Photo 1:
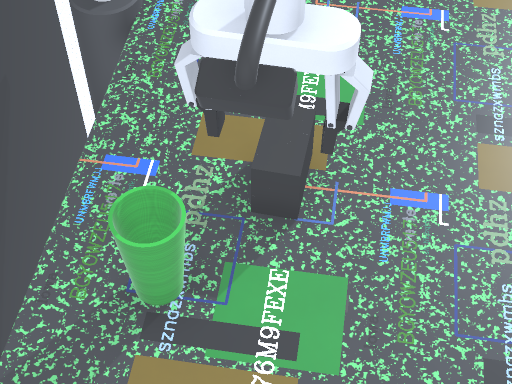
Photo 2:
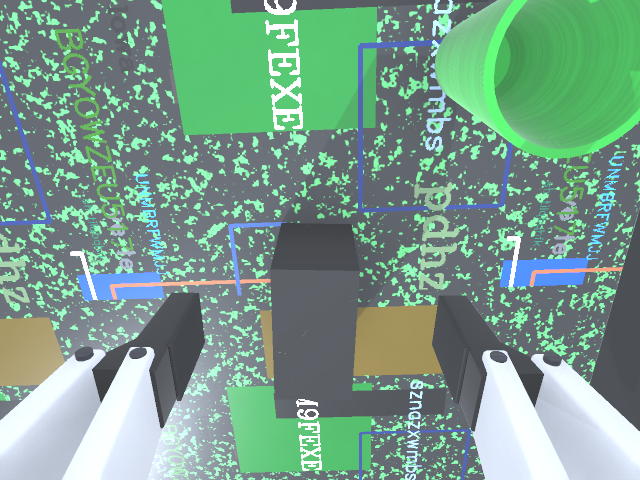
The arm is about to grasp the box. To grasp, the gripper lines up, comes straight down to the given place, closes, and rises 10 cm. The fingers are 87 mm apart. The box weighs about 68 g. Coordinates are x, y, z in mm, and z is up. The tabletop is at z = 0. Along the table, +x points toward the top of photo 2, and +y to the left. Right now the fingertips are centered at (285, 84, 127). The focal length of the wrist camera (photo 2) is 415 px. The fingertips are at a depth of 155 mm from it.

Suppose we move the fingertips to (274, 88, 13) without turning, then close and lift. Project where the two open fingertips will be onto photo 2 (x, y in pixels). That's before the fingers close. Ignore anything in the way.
(244, 230) and (382, 232)

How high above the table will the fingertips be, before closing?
13 mm

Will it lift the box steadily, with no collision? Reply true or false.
true
